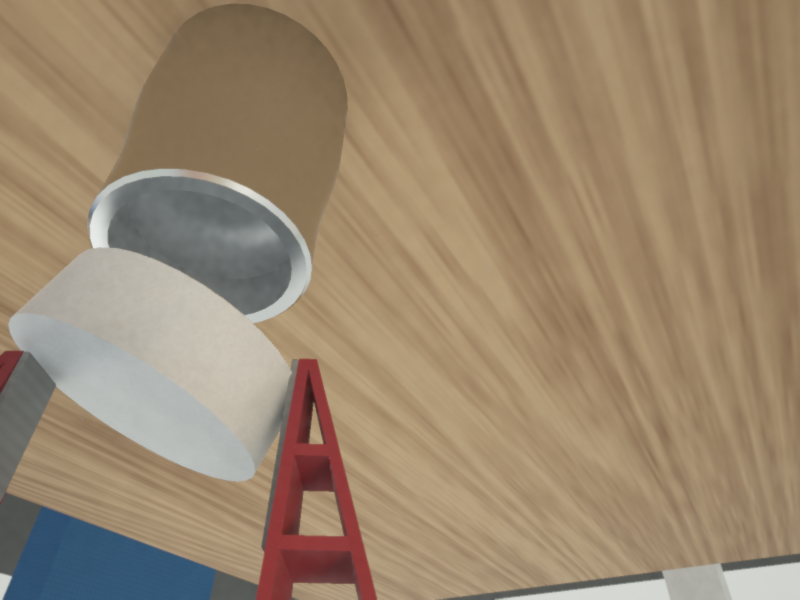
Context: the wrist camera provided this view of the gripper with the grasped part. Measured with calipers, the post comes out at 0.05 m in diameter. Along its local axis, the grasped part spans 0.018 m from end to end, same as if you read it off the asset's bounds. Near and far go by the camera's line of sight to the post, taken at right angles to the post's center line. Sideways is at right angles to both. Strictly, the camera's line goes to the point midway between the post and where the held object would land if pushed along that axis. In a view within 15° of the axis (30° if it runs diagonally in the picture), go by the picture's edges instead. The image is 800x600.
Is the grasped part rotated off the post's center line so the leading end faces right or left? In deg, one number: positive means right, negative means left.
19.2

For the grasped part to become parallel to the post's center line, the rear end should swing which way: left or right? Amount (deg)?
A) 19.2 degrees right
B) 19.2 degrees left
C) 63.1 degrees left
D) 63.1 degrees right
A

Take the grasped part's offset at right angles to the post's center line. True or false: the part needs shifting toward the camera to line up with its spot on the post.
True

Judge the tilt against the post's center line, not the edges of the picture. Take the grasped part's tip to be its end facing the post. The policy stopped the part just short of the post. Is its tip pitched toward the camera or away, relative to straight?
Its tip is pitched toward the camera.

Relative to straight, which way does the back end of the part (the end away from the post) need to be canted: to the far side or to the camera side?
Camera side
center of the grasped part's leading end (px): [187, 341]
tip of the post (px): [202, 261]
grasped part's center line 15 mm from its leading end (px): [143, 396]
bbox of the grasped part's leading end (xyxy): [75, 246, 298, 415]
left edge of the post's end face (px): [90, 226]
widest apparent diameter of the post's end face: 222 px
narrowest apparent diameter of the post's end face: 139 px
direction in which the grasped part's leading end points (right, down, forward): [0.39, -0.71, 0.58]
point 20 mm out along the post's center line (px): [178, 329]
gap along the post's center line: 18 mm
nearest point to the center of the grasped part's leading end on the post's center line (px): [182, 320]
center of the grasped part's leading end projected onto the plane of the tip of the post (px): [206, 282]
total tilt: 22.3 degrees
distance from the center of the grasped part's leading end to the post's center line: 7 mm
